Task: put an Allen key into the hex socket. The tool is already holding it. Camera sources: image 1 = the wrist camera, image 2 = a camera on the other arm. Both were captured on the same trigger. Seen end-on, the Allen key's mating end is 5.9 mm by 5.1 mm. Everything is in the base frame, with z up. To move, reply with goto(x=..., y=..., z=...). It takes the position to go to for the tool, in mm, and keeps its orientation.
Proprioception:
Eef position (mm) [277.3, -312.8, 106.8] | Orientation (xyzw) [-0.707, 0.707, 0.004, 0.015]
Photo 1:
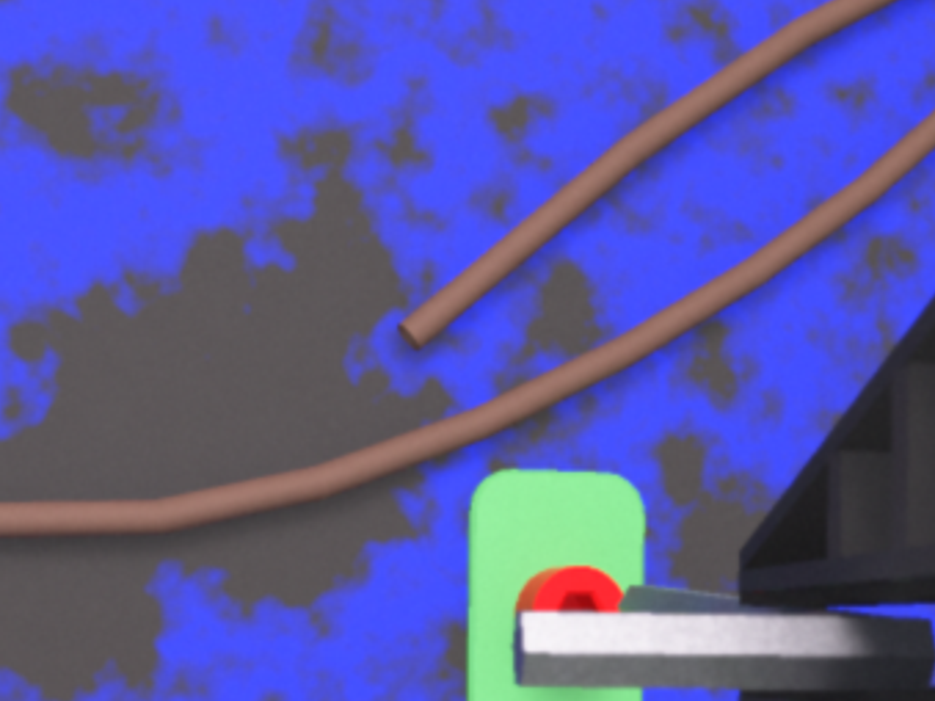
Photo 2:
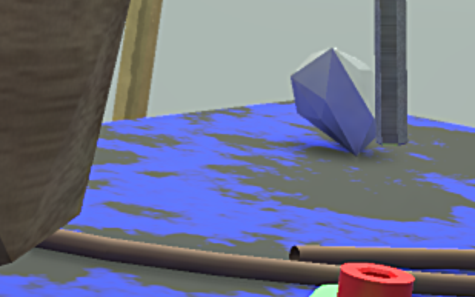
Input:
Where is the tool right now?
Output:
[277.3, -312.8, 106.8]
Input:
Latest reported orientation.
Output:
[-0.707, 0.707, 0.004, 0.015]
